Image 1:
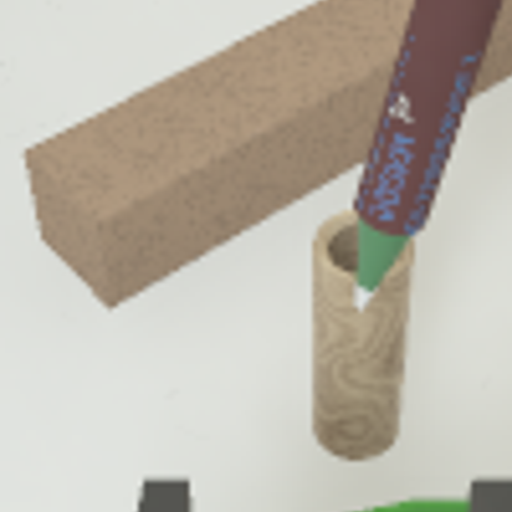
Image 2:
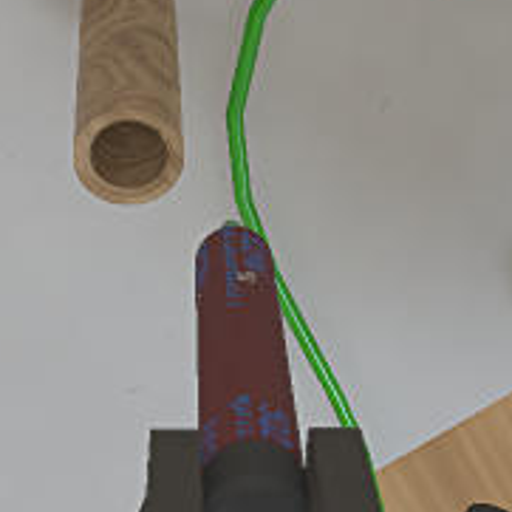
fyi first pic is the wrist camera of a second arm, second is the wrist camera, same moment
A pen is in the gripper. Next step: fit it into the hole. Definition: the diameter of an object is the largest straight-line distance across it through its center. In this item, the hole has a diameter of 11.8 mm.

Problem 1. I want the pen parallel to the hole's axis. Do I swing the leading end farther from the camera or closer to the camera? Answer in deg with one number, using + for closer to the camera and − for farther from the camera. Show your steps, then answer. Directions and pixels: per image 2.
Leading end at (230, 220)
50 mm back along its center line: (241, 350)
If it were straight, that would be at (250, 436)
The difference has a component of 78.4 px closer to the camera
At about 6.31 px/mm, that's 78.4 / 6.31 = 12.4 mm
Its tail end leans asin(12.4 / 50) = 14° that way, so its leading end points farther from the camera
=> 14

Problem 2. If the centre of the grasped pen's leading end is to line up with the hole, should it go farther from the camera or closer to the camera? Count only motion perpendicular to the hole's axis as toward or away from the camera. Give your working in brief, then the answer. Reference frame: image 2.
Image 2: leading end at (230, 220), hole at (128, 158)
Image 1: leading end at (360, 306), hole at (364, 244)
Let g be the gap along the axis, d the offset away from image 2's camera, and s the offset to the right in image 2
s ≈ 14.7 mm
In image 2 it looks 9.3 mm out along the axis: 0.51 g + 0.86 d - 0.05 s = 9.3
In image 1 it looks -9.5 mm out along the axis: 0.69 g - 0.37 d - 0.62 s = -9.5
Solving: g = 4.3 mm, d = 9.1 mm
=> Closer

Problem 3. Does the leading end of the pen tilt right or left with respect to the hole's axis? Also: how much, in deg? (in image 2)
Right, 1°
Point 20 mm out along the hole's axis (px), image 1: (368, 153)
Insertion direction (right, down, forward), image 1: [0.00, 0.63, 0.77]
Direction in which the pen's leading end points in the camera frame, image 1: [-0.21, 0.71, 0.67]
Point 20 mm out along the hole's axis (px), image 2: (128, 231)
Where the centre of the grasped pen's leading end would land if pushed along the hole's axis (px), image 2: (228, 205)
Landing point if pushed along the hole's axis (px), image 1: (359, 324)
